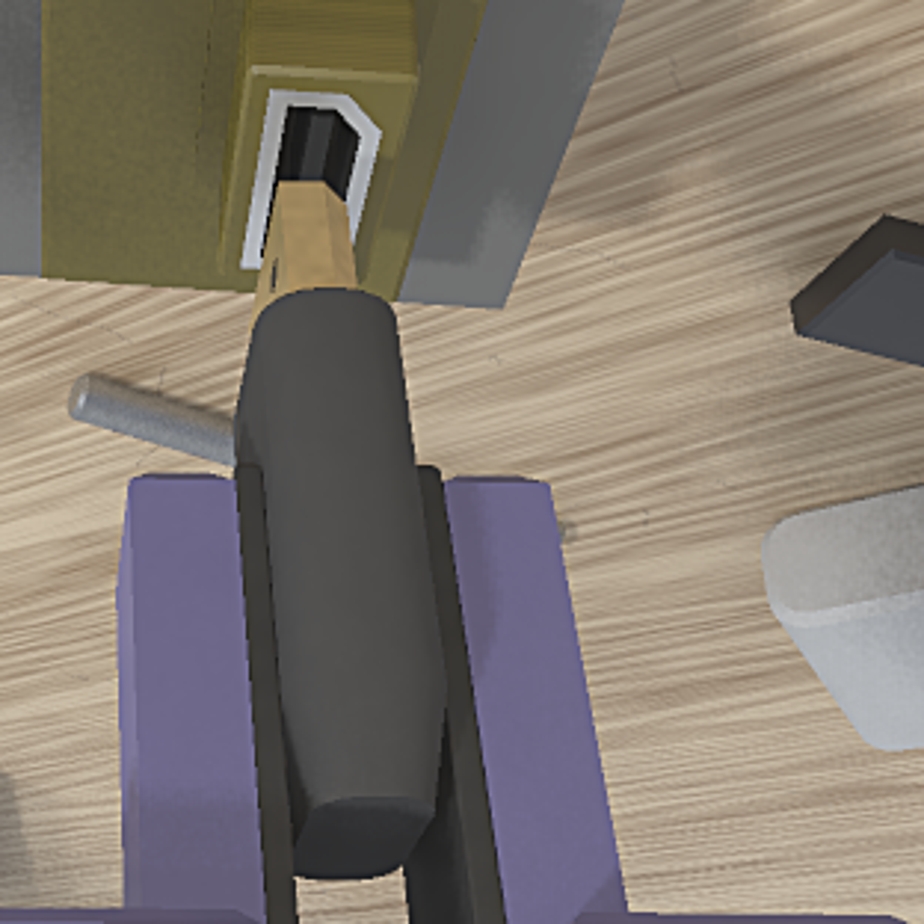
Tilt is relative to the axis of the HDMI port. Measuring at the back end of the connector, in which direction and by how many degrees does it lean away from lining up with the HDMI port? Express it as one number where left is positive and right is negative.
-5°
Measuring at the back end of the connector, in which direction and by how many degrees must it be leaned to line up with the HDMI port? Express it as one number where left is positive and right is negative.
+5°
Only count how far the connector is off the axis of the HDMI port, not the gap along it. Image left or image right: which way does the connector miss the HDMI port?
Image left
